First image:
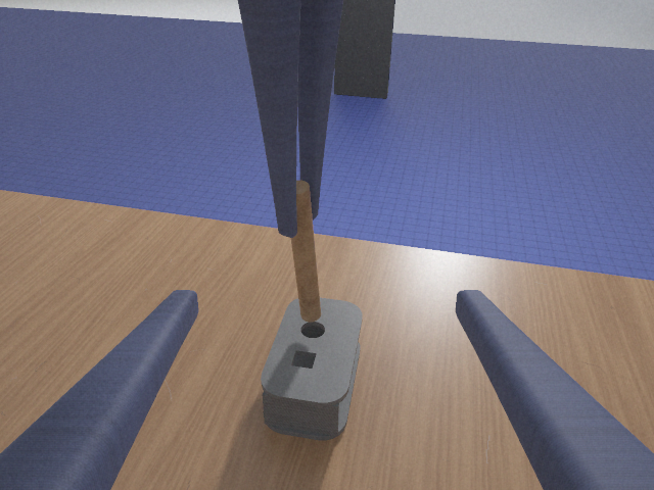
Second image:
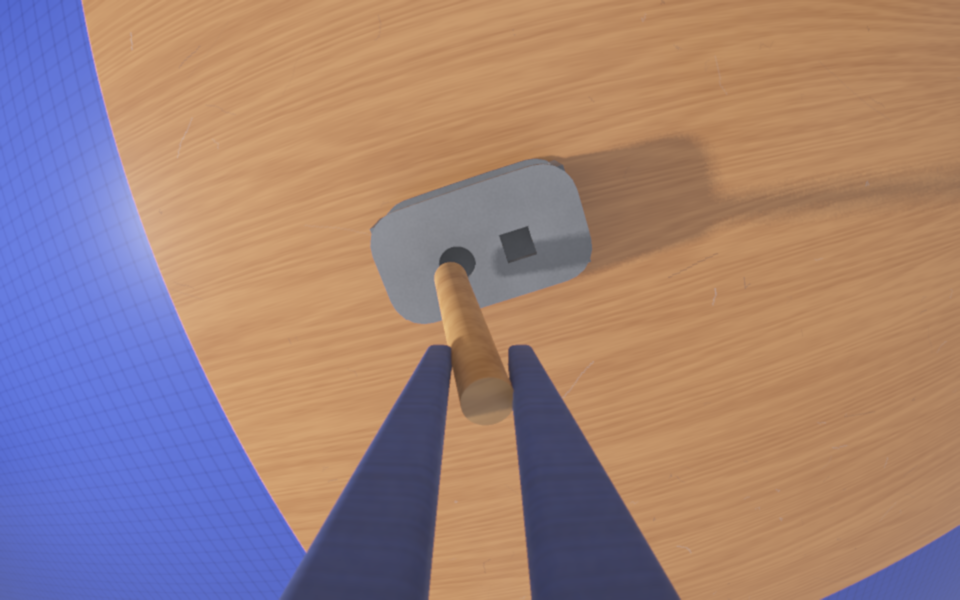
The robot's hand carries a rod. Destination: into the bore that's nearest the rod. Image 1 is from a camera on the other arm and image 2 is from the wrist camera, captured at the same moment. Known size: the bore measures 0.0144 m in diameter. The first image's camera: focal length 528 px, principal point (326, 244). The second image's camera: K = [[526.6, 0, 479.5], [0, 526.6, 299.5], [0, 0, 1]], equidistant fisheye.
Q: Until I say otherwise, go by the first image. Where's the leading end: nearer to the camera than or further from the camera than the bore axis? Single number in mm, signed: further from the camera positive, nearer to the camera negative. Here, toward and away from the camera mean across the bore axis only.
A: 3.2

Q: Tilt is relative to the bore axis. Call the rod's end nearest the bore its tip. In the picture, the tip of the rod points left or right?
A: right

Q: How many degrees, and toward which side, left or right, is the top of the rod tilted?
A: 4 degrees, left

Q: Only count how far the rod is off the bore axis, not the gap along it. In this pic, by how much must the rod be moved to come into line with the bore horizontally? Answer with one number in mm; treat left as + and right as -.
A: -1.2 mm

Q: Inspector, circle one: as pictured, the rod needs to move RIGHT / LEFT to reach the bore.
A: Right

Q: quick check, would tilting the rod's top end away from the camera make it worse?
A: no

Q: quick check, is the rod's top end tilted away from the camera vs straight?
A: no

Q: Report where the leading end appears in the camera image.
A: (310, 314)

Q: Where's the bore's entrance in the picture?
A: (312, 329)

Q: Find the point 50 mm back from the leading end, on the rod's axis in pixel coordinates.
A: (303, 249)

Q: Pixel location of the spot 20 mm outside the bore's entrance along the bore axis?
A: (313, 303)

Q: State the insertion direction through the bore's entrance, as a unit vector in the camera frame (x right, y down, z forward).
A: [-0.02, 0.84, 0.55]

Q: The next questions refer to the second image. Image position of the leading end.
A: (450, 277)

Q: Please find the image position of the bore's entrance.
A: (457, 264)

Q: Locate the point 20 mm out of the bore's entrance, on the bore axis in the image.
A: (454, 279)

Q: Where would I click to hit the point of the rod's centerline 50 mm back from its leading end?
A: (466, 330)

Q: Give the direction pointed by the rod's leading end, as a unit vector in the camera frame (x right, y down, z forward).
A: [-0.14, -0.34, 0.93]

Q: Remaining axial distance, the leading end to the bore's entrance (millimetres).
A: 9.1 mm

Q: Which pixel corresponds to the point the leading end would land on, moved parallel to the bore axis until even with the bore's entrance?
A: (451, 270)

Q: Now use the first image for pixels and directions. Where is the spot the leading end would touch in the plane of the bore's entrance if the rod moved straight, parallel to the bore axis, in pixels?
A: (310, 326)
